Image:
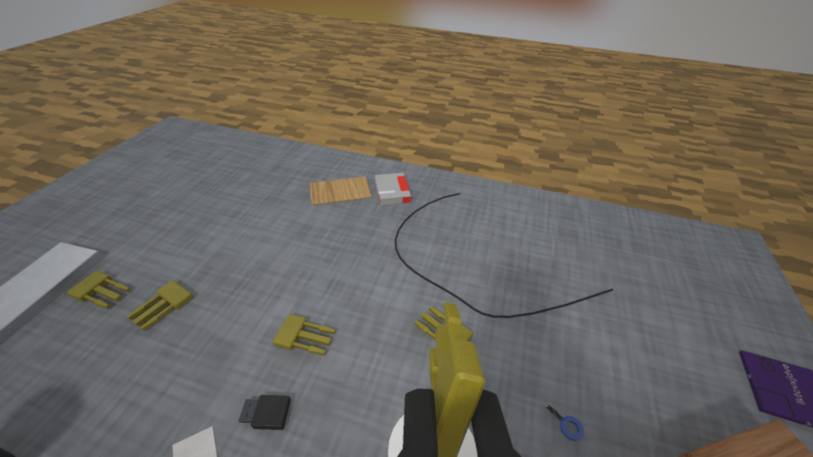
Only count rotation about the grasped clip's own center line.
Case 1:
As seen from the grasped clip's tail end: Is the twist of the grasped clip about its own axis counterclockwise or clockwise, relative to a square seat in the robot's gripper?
Clockwise
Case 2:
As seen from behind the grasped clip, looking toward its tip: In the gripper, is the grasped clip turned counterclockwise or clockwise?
Clockwise
